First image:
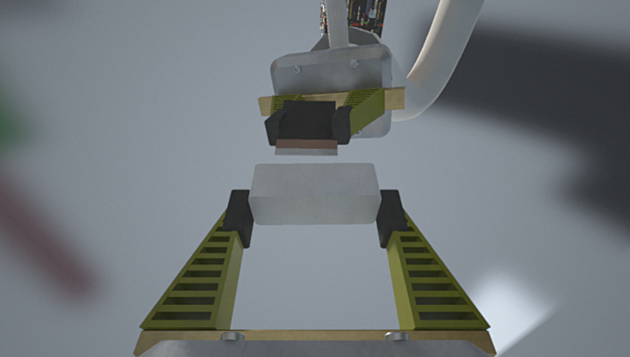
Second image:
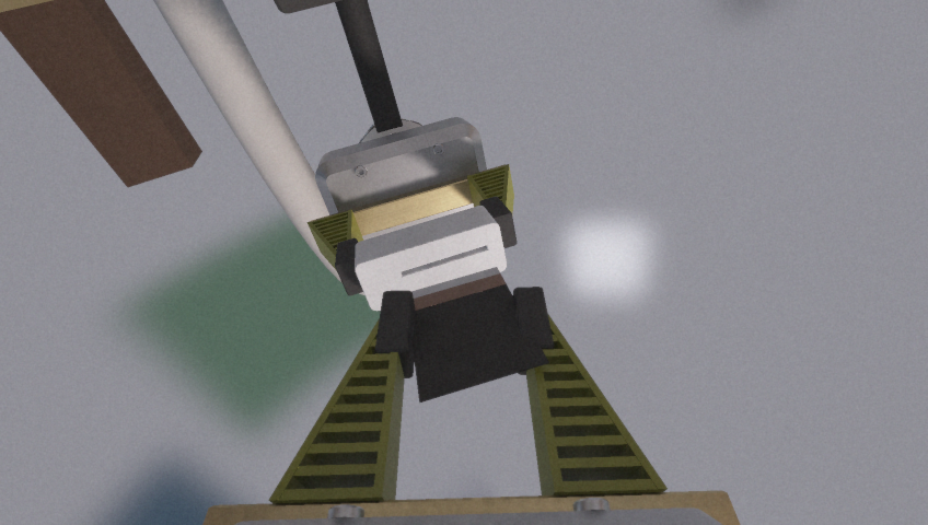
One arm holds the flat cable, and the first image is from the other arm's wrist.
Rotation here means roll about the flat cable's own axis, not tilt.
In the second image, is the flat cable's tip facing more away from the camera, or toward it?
Away

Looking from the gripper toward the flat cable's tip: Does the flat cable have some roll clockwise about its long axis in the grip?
No

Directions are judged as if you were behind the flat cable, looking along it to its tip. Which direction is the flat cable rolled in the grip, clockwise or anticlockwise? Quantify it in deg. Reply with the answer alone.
11° anticlockwise
